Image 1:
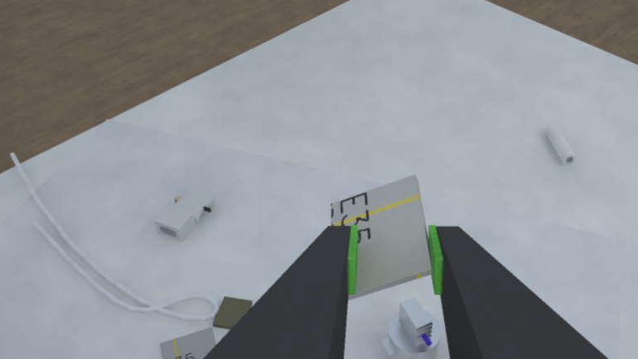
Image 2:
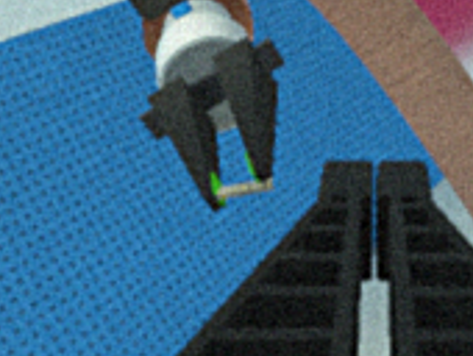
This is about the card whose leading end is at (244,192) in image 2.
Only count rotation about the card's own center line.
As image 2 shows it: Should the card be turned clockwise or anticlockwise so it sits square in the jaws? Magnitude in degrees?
22.3 degrees anticlockwise
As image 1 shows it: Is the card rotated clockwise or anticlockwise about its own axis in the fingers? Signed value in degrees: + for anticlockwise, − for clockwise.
22.3
